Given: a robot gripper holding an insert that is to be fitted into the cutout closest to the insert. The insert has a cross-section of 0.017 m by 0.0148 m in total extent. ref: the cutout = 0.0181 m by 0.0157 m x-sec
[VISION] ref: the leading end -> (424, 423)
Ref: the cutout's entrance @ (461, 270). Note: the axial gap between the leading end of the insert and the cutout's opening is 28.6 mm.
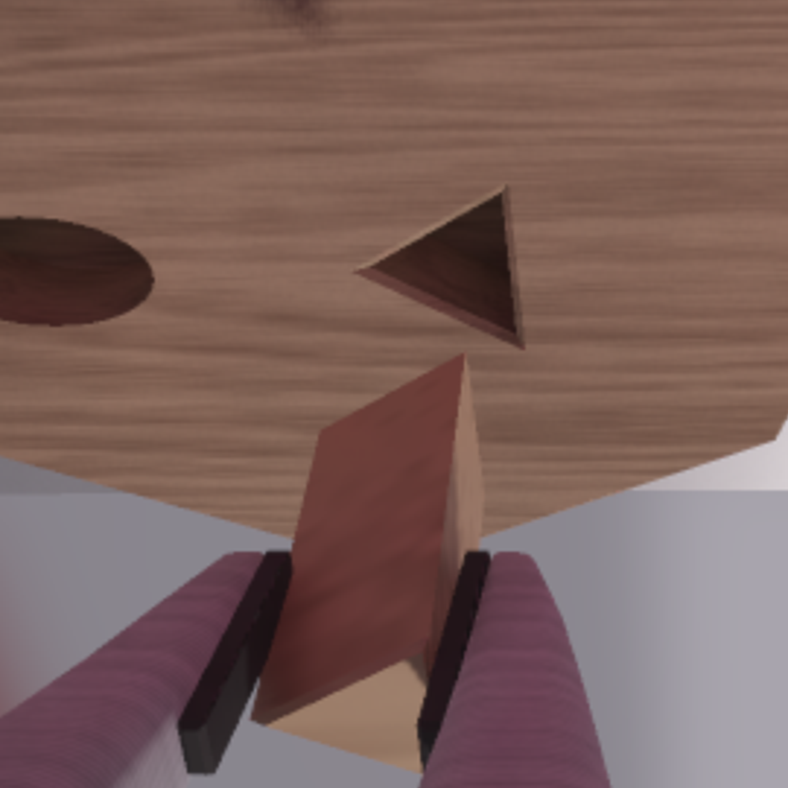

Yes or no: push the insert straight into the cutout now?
No. Swing the insert's tail end 3° left, pivoting on its leading end. Then slide it straight in.
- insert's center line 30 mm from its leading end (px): (389, 646)
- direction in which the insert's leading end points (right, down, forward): [-0.05, -0.66, 0.75]
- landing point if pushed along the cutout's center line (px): (461, 268)
